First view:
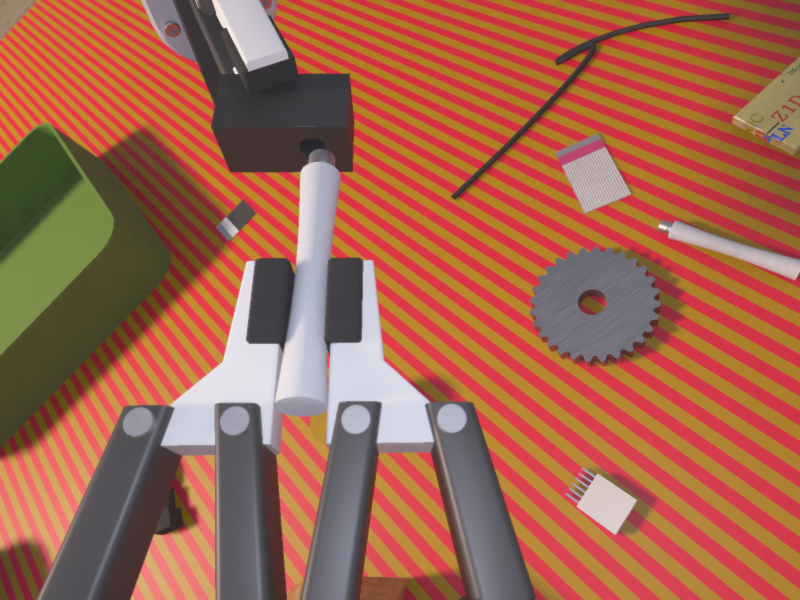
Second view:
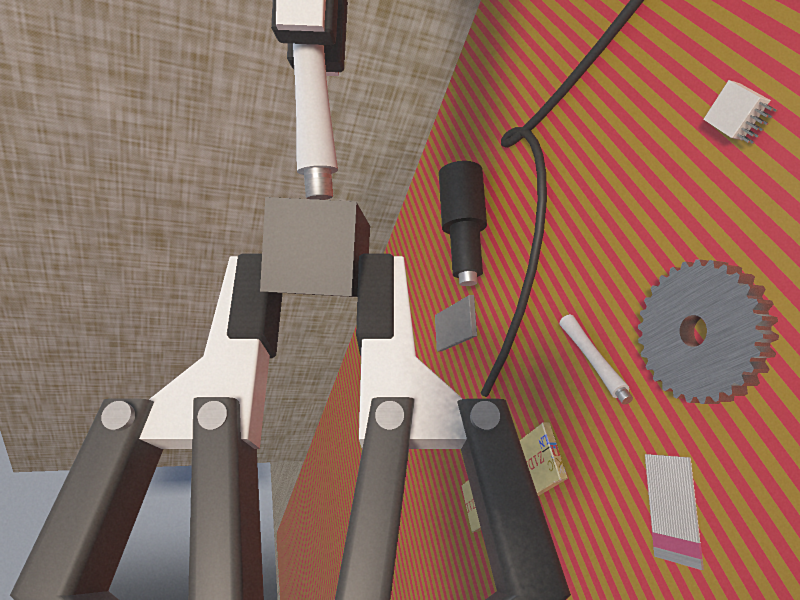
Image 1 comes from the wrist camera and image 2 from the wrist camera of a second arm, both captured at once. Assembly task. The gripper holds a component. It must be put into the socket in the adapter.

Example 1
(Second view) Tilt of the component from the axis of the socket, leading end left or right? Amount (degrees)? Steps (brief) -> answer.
Leading end at (319, 197)
30 mm back along its center line: (309, 57)
If it were straight, that would be at (327, 56)
The difference has a component of 18.1 px left
At about 4.78 px/mm, that's 18.1 / 4.78 = 3.8 mm
Its rear end leans asin(3.8 / 30) = 7° that way, so its leading end points right
Answer: Right, 7°

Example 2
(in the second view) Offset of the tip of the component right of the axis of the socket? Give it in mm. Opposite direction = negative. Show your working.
Leading end at (319, 197), socket at (326, 218)
Gap along the axis ≈ 4.6 mm
Pushed straight in, it lands at (318, 219)
Its miss has a component of 8.2 px left
Scale that way ≈ 4.81 px/mm
Offset = 8.2 / 4.81 = 1.7 mm
Answer: -1.7

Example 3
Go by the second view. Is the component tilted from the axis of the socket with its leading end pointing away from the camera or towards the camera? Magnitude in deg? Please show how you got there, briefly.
Leading end at (319, 197)
30 mm back along its center line: (309, 57)
If it were straight, that would be at (327, 56)
The difference has a component of 1.5 px away from the camera
At about 2.03 px/mm, that's 1.5 / 2.03 = 0.7 mm
Its rear end leans asin(0.7 / 30) = 1° that way, so its leading end points towards the camera
Answer: Towards, 1°

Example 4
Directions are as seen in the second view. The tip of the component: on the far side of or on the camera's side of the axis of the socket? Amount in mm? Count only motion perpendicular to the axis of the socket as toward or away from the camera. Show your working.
The second view: leading end at (319, 197), socket at (326, 218)
The first view: leading end at (322, 158), socket at (313, 148)
Let g be the gap along the axis, d the offset away from the second view's camera, and s the offset to the right in the second view
s ≈ -1.7 mm
In the second view it looks 4.2 mm out along the axis: 0.99 g - 0.14 d = 4.2
In the first view it looks 2.1 mm across the axis (right is positive): 0.94 d + 0.34 s = 2.1
Solving: g = 4.6 mm, d = 2.8 mm
Answer: Far side, 2.8 mm

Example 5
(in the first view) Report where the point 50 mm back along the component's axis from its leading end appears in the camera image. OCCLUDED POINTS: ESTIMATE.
(305, 360)

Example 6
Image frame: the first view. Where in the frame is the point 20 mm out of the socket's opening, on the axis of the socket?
(308, 222)

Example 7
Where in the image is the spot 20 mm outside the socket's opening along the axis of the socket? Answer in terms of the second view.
(331, 122)

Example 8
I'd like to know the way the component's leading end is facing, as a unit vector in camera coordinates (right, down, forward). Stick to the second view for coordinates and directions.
[0.07, 1.00, -0.01]

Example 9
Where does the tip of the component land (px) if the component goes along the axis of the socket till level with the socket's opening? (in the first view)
(323, 142)
